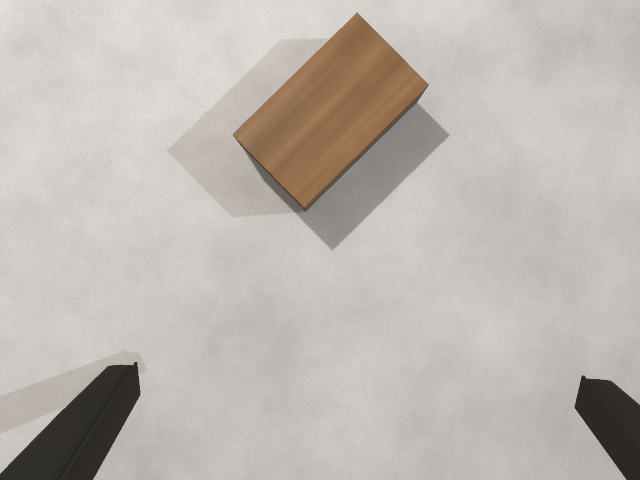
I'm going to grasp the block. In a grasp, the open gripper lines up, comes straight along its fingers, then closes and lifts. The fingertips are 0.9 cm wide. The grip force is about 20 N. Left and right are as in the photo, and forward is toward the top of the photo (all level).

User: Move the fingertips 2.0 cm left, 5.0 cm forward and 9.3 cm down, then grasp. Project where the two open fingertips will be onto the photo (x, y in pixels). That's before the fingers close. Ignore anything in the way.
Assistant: [171, 202] and [417, 209]

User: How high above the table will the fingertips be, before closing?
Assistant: 1.2 cm

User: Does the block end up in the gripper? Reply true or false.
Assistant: false

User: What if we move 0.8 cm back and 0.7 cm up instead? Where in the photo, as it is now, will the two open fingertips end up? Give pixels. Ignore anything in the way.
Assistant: [127, 422] and [593, 436]

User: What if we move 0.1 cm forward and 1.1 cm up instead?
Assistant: [120, 388] and [603, 403]

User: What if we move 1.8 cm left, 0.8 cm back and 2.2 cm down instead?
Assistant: [102, 385] and [472, 396]

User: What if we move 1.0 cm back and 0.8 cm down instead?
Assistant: [149, 410] and [562, 422]

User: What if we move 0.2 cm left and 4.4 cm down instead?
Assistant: [180, 342] and [500, 352]

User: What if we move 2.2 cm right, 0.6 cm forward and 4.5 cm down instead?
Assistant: [255, 324] and [573, 334]

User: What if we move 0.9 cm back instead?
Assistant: [138, 415] and [578, 428]
